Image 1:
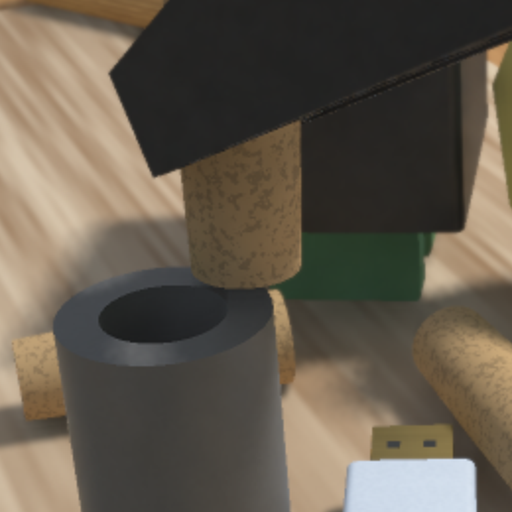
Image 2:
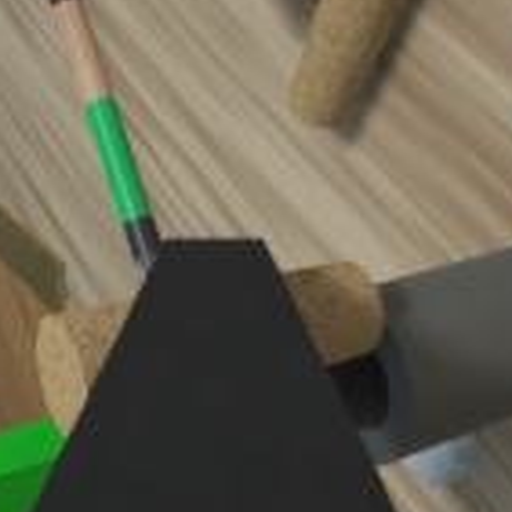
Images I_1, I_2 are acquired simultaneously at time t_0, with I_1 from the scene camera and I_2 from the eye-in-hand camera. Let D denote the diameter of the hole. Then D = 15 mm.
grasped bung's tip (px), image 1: (246, 266)
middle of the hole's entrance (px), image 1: (163, 313)
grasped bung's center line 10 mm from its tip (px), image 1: (241, 186)
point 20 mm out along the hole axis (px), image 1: (143, 150)
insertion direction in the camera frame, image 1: [0.06, 0.87, 0.50]
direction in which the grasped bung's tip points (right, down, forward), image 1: [0.03, 0.88, 0.47]
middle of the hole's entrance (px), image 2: (356, 380)
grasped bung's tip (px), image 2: (353, 307)
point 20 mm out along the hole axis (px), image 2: (237, 419)
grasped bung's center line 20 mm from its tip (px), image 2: (228, 338)
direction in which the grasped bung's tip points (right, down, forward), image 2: [0.86, -0.20, 0.47]
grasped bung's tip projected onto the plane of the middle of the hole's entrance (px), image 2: (363, 305)
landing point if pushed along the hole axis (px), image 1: (247, 279)
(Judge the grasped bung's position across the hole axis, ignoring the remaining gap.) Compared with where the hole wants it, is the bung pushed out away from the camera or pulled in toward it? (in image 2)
Pulled in
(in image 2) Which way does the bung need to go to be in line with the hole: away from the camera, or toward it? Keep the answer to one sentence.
It needs to go away from the camera.
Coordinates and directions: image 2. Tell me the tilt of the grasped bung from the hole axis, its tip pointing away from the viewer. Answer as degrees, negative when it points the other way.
+1
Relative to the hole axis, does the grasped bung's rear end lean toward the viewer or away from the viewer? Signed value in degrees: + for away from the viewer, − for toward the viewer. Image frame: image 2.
-1
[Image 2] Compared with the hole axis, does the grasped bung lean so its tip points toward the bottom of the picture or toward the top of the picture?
down
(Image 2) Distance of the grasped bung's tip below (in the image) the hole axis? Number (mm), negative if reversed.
-10
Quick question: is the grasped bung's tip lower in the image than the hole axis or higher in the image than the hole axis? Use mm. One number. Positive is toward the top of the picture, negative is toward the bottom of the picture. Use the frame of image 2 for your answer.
+10
